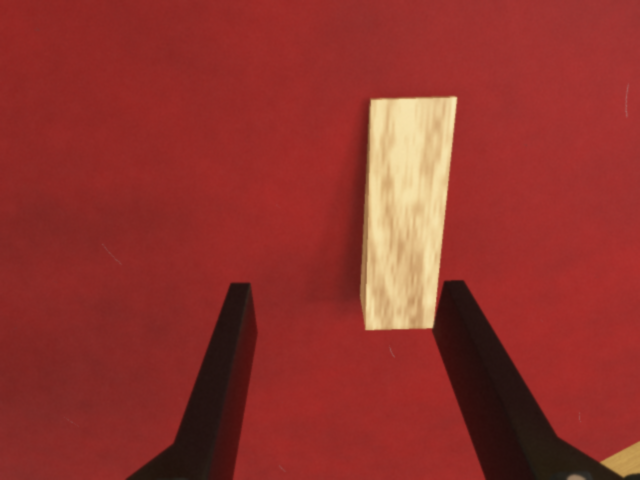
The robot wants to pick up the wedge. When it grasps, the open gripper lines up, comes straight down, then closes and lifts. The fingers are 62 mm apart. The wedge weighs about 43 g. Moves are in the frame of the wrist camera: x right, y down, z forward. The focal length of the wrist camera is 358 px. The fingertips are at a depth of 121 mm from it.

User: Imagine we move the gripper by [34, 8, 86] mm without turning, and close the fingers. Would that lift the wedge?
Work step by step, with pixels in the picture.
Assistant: Open fingertips: [341, 294] and [447, 293]
Their height above the table: 13 mm
Way in: clear.
The fingers overlap it by 15 mm from their tips.
Width at the pads: 37 mm
Once gripped, the pads press on it head-on.
Weight: about 43 g
Center of mass: [400, 247], 31 mm horizontally from the middle of where it's gripped
The pads can hold that.
Answer: Yes

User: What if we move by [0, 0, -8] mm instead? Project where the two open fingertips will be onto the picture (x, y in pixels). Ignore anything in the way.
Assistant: [250, 313] and [445, 311]

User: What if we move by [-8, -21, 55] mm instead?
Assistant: [258, 244] and [384, 243]

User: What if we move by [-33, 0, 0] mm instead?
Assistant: [156, 309] and [339, 307]

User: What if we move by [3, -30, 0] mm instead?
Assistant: [262, 221] and [446, 219]

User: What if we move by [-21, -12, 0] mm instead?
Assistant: [193, 272] and [377, 270]

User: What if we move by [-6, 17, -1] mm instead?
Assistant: [237, 359] and [421, 357]

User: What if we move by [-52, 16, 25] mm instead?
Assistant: [136, 336] and [289, 334]
